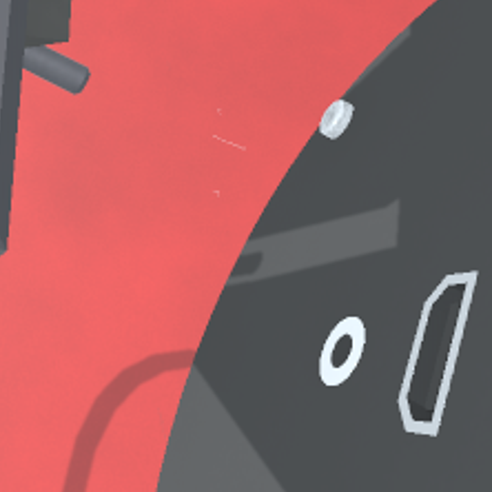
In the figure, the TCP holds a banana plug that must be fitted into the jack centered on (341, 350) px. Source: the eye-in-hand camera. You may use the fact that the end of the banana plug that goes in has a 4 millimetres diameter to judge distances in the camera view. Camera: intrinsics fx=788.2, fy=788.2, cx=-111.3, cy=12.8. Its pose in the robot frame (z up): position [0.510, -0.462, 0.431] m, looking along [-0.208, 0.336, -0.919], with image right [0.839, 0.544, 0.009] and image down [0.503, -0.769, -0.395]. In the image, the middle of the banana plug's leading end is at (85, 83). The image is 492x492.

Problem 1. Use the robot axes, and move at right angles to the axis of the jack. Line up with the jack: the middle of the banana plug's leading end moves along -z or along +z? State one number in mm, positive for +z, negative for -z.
-5
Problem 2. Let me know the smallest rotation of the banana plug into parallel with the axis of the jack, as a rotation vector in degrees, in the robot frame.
[0, 0, 0]
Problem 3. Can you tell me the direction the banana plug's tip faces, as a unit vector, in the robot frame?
[1.00, 0.07, 0.00]
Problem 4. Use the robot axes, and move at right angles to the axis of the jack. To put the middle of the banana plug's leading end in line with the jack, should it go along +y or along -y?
-y
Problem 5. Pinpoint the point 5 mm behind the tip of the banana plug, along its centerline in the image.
(50, 65)
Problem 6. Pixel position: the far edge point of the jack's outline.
(334, 345)
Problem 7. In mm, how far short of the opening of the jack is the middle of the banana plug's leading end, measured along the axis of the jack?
41 mm
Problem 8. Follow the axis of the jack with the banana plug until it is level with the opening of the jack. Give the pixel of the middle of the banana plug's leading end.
(395, 242)
